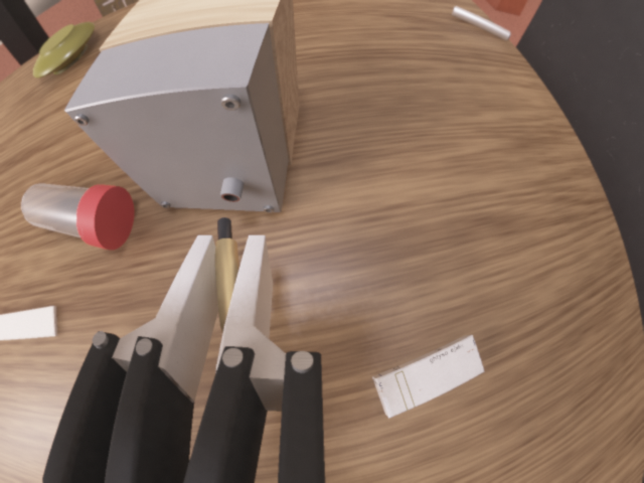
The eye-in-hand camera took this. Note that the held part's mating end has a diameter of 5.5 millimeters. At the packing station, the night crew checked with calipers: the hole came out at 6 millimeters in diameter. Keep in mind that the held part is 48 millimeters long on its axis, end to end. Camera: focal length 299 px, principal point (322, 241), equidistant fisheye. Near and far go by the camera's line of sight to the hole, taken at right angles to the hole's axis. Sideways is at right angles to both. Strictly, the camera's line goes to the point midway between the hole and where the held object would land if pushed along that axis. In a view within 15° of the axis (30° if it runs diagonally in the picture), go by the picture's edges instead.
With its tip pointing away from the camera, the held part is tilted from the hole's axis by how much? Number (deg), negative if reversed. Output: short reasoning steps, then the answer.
If it were straight, the held part would be seen about 71° from end-on
It's seen about 53° from end-on
Its tail end leans 71 - 53 = 18° closer to the camera, so its tip points farther from the camera
Answer: 18
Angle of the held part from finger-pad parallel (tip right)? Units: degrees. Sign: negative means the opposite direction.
-13
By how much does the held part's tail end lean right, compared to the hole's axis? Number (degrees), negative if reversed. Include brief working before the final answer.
Tip at (224, 220)
30 mm back along its center line: (229, 293)
If it were straight, that would be at (212, 299)
The difference has a component of 16.0 px right
At about 2.88 px/mm, that's 16.0 / 2.88 = 5.6 mm
Its tail end leans asin(5.6 / 30) = 11° that way, so its tip points left
Answer: 11
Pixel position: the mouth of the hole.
(230, 197)
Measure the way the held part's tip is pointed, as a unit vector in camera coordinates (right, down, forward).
[-0.22, -0.84, 0.49]
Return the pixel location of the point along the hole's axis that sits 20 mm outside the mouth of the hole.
(222, 246)
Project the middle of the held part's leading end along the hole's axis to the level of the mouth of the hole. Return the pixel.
(228, 195)
